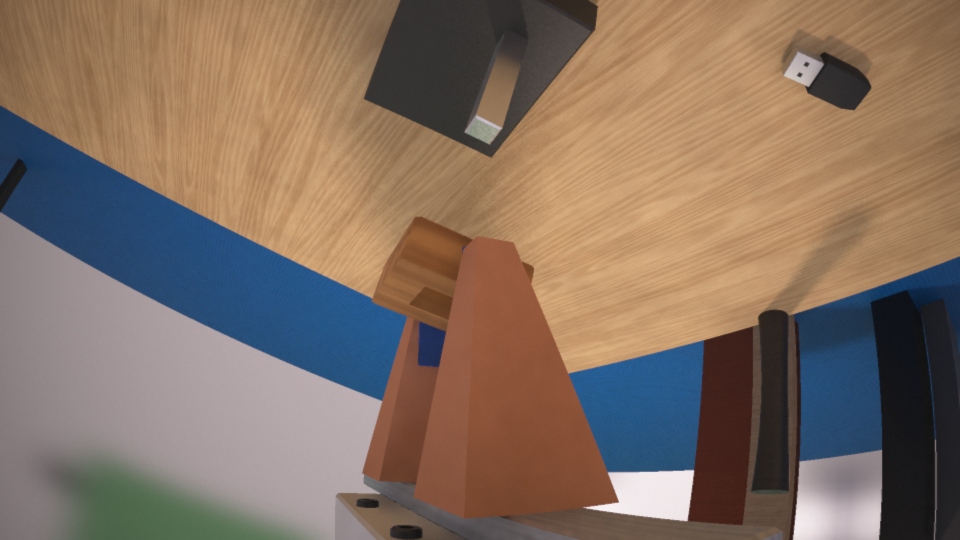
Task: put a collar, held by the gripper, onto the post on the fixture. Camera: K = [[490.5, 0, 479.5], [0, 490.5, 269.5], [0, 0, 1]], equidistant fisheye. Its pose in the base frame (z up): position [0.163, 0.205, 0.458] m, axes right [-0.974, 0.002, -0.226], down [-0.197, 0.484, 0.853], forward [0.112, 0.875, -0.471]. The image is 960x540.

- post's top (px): (482, 131)
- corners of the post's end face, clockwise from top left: (476, 118), (499, 129), (488, 143), (466, 133)
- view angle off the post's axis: 46°
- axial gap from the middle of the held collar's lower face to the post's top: 44.8 mm
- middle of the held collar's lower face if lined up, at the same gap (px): (437, 272)
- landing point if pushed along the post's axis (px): (497, 122)

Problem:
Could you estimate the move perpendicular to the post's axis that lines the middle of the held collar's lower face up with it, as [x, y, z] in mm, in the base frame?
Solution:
[4.1, 4.4, 0.0]

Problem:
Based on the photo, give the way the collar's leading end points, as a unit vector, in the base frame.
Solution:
[0.00, 0.00, -1.00]

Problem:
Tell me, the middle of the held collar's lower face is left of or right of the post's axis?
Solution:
right

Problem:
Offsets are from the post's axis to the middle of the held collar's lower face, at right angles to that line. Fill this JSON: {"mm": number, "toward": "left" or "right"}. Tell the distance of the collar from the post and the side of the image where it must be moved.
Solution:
{"mm": 3.1, "toward": "left"}

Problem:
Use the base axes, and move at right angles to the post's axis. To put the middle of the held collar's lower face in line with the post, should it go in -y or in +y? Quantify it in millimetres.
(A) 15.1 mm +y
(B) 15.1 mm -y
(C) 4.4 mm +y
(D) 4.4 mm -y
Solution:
C

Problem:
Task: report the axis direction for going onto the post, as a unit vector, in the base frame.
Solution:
[0.00, 0.00, -1.00]

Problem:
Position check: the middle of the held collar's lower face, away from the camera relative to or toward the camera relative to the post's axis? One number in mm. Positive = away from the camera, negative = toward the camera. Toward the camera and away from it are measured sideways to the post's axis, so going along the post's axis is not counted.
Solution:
-5.2

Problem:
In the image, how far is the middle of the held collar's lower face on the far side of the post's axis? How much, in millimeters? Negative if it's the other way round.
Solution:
-5.2

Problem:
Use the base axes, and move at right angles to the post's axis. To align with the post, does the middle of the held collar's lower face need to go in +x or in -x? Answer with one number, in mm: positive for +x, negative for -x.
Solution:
4.1

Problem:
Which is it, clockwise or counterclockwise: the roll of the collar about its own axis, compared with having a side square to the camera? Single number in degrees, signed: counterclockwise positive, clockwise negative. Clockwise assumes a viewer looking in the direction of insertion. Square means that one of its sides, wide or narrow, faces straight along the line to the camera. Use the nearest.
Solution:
-14
